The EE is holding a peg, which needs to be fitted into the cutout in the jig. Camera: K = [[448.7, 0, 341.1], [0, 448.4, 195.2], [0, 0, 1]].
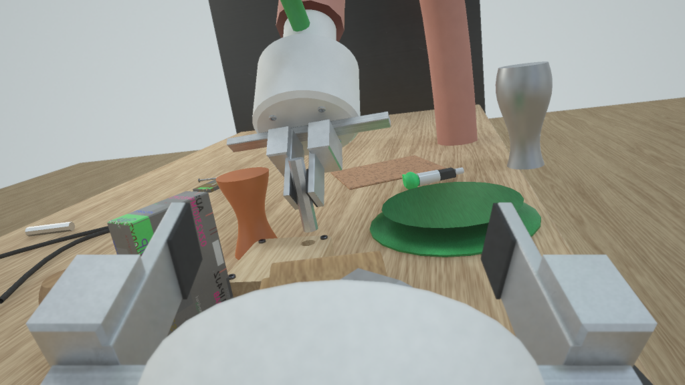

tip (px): [310, 229]
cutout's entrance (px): [308, 242]
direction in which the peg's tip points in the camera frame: [0.18, 0.95, 0.25]
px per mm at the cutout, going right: 1.5
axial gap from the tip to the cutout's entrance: 9.9 mm
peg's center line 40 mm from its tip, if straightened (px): [300, 170]
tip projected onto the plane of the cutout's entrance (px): [313, 243]
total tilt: 3°
